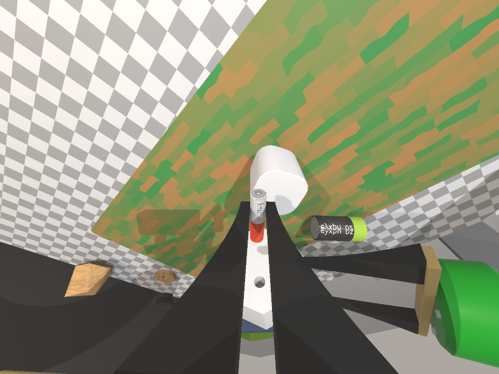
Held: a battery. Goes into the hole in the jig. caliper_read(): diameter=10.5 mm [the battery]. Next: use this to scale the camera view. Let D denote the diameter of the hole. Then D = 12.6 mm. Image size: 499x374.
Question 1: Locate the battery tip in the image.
(256, 237)

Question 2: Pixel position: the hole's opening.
(259, 282)

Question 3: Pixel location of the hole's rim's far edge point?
(258, 276)

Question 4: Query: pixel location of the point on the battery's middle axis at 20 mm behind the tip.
(257, 219)

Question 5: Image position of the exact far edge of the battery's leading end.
(255, 232)

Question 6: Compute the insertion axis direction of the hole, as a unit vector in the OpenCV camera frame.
[0.13, 0.79, 0.60]

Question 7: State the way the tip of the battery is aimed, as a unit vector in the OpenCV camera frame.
[0.00, 0.80, 0.60]

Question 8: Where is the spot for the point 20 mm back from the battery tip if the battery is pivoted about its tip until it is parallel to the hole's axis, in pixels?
(253, 219)

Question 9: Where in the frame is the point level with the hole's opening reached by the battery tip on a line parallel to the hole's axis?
(265, 288)

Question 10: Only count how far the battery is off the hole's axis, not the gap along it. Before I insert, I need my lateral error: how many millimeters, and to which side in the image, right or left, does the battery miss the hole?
4.7 mm, right

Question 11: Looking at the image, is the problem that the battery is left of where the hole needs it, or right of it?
It's right of it.

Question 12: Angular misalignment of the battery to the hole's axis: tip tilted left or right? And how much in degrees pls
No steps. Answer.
7° left

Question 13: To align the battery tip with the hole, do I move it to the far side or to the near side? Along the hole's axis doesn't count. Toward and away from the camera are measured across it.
Far side

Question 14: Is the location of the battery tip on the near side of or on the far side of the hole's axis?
Near side
